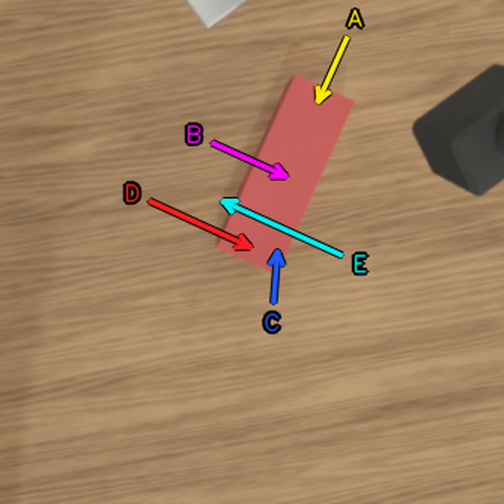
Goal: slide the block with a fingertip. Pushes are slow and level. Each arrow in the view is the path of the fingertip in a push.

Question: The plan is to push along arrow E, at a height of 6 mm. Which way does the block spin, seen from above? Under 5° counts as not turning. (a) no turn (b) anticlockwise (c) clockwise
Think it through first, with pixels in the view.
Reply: The push goes from (341, 254) to (223, 201).
In the view, it goes mostly left.
The center of mass is at (282, 174).
The push's line passes below the center of mass.
Pushing left, below the center of mass, turns it clockwise.
Answer: c
